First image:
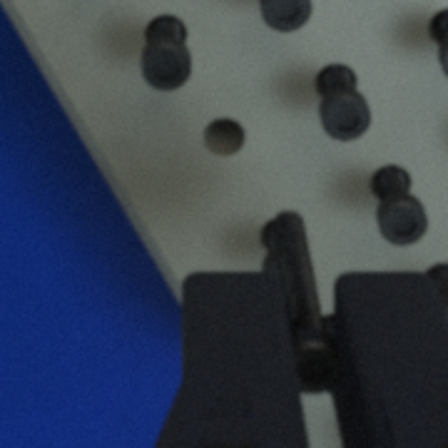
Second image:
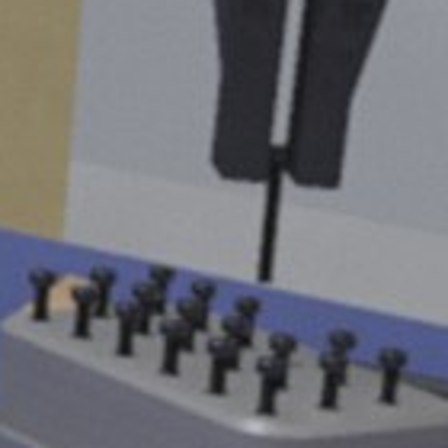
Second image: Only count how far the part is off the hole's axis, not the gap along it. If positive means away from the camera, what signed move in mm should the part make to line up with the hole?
-1.2 mm

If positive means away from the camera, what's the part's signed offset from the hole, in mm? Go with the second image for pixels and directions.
+1.2 mm

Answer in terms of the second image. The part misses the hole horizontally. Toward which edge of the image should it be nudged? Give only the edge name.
right

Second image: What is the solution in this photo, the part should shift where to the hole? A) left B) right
B

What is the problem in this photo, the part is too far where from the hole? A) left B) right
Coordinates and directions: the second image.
A
